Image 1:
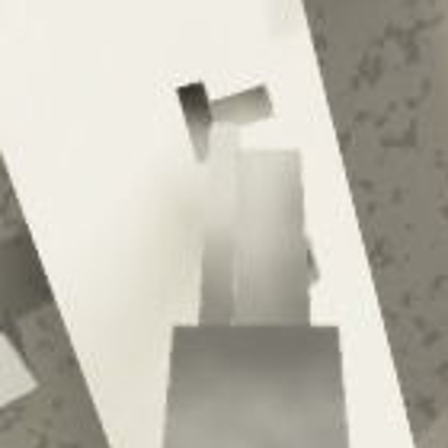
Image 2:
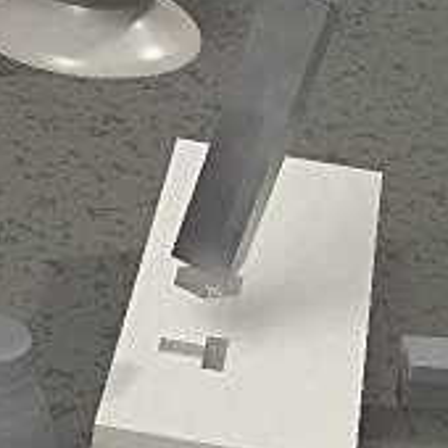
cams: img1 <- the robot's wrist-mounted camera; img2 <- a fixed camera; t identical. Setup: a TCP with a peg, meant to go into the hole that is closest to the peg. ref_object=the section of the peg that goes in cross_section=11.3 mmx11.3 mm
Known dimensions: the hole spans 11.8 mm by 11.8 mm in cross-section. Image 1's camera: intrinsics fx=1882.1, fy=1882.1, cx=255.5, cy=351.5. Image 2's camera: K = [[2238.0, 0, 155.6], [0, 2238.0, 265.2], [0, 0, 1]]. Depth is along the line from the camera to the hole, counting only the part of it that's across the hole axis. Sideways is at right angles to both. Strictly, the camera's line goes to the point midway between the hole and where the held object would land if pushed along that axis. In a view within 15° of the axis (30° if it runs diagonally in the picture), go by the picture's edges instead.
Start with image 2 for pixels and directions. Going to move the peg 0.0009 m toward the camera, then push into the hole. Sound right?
Not yet. That move goes the wrong way. Tilt the peg's rear end 10° left and 8° away from the camera, pivoting on its leading end. Twist it 15° counterclockwise, as seen from its rear end. Shift the peg 0.0009 m away from the camera. Then guide it straight in.
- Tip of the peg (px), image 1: (255, 163)
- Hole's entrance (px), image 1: (229, 114)
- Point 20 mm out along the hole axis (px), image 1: (259, 180)
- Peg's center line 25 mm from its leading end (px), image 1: (255, 243)
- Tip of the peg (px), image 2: (203, 265)
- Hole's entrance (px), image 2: (193, 348)
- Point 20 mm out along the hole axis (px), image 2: (207, 249)
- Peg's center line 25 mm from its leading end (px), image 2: (245, 151)
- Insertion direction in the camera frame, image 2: [-0.12, 0.87, 0.48]
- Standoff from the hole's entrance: 0.0173 m
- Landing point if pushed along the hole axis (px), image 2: (190, 351)
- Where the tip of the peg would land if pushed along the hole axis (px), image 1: (230, 107)
